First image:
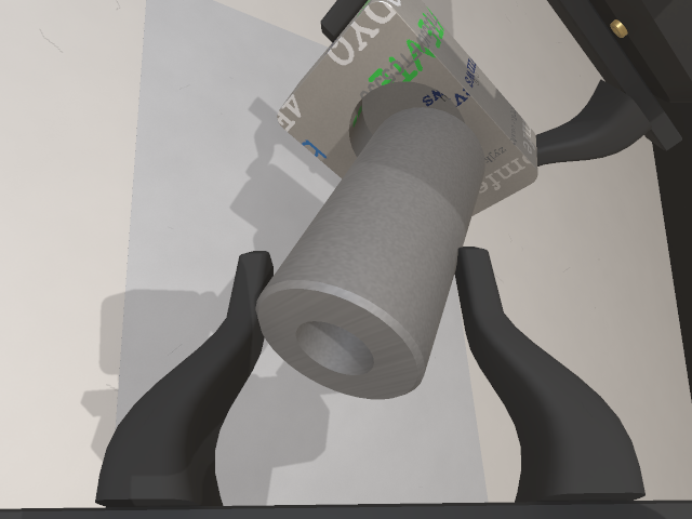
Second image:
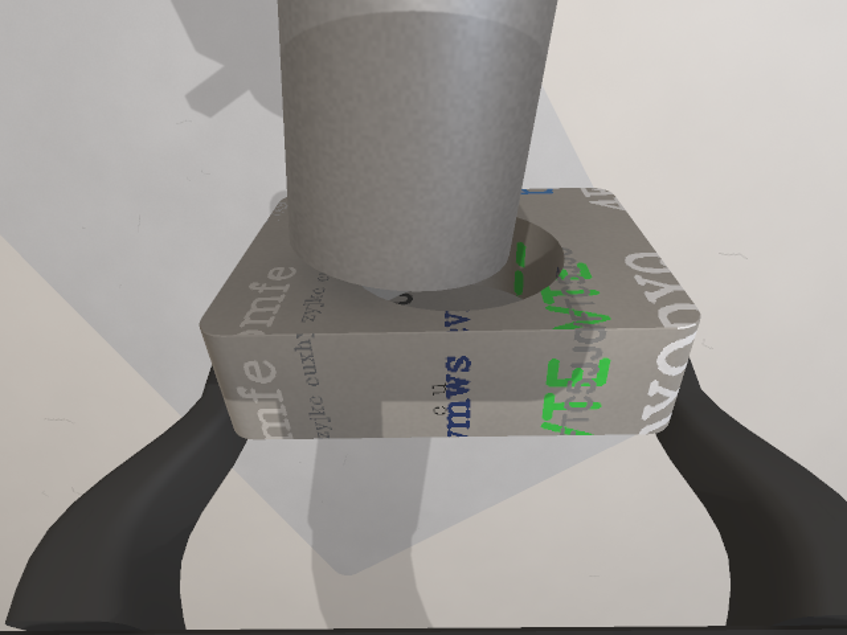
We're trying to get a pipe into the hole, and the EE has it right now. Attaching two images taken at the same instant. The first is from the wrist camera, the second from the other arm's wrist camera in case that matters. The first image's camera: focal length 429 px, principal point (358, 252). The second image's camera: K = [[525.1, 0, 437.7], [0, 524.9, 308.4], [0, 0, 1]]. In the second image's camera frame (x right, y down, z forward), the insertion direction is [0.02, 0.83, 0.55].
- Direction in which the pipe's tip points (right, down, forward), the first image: [0.36, -0.65, 0.67]
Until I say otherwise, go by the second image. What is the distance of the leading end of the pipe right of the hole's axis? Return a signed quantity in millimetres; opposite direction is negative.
-9.0
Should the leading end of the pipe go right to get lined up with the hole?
Yes
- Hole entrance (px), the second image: (455, 251)
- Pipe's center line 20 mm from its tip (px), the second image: (410, 113)
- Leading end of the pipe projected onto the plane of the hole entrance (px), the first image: (426, 158)
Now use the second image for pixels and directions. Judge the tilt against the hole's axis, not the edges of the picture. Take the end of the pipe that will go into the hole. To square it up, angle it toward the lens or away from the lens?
Away from the lens
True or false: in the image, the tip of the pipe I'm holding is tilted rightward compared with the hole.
False
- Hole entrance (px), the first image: (406, 139)
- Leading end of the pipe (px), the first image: (425, 163)
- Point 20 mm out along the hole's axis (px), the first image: (394, 178)
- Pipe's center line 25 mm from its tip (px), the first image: (402, 210)
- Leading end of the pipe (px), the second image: (401, 237)
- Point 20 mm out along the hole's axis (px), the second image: (454, 132)
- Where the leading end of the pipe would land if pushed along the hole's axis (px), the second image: (402, 253)
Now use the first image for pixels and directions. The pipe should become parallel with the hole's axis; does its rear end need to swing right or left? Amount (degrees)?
7 degrees right
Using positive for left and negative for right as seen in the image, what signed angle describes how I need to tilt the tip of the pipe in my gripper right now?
7°
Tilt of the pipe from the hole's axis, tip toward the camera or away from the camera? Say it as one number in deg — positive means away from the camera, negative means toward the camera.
2
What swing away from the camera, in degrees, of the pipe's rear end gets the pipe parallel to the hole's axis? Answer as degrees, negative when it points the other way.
2
